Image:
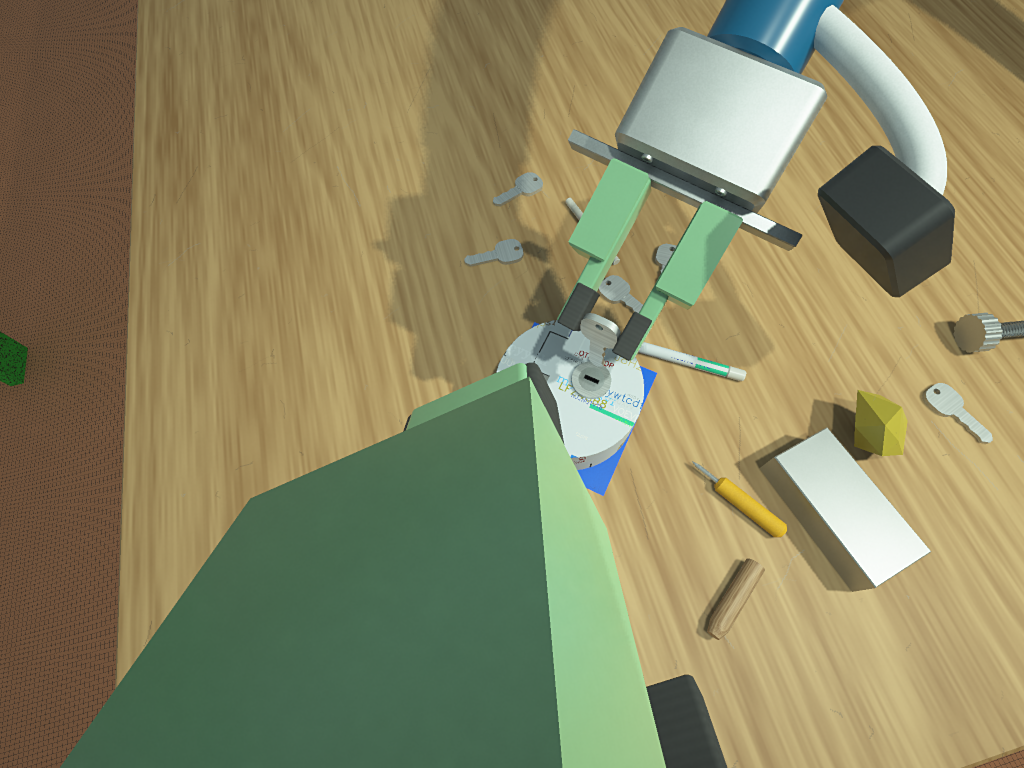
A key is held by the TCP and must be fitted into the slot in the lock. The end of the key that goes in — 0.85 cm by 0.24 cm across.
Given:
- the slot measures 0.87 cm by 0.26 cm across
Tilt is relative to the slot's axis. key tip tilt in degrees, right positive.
3

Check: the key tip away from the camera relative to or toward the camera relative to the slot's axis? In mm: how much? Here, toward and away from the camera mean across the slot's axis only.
away, 0.5 mm

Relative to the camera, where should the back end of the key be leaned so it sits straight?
Toward the camera
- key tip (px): (596, 363)
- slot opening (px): (591, 379)
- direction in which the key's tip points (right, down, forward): [0.09, 0.44, 0.89]
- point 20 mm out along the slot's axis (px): (594, 365)
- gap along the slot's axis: 21.2 mm
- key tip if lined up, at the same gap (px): (594, 364)
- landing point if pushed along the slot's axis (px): (593, 378)
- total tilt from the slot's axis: 5°
